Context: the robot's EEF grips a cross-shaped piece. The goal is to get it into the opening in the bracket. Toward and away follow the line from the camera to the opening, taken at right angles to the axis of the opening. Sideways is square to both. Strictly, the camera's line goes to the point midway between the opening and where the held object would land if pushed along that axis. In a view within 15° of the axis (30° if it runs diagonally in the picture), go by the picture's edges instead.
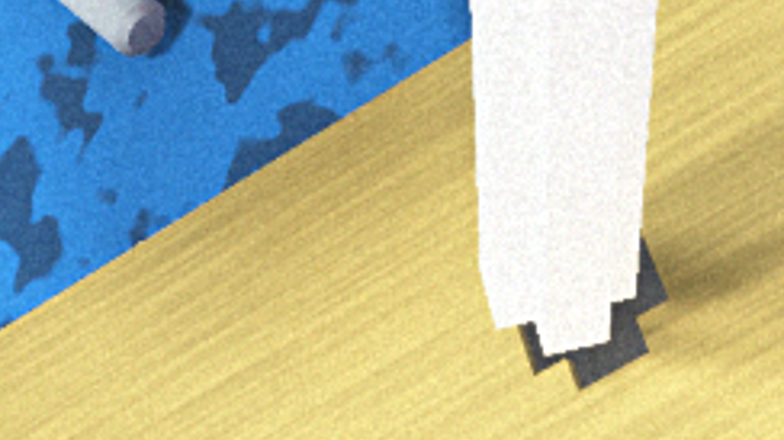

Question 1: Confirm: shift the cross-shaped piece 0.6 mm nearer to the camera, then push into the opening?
Not yet. Swing the cross-shaped piece's rear end 24° toward the bottom of the picture and 18° further from the camera, pivoting on its tip. Turn it 3° anticlockwise, as seen from its rear end. Then make that move, and slide it straight in.
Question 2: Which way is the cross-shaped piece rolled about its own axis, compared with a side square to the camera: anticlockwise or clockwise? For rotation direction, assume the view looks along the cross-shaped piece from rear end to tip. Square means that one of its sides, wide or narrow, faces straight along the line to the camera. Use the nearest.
anticlockwise
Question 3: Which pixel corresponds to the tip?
(557, 284)
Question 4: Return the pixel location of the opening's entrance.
(587, 301)
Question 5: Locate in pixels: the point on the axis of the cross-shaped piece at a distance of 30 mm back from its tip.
(561, 80)
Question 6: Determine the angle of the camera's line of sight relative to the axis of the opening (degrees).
33°
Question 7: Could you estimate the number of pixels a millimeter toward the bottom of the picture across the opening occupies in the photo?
12.1
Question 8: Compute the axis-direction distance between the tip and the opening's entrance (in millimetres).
4.2 mm
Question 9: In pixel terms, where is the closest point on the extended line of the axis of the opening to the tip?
(563, 285)
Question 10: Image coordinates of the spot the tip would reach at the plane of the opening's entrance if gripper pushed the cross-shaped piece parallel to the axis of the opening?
(581, 300)
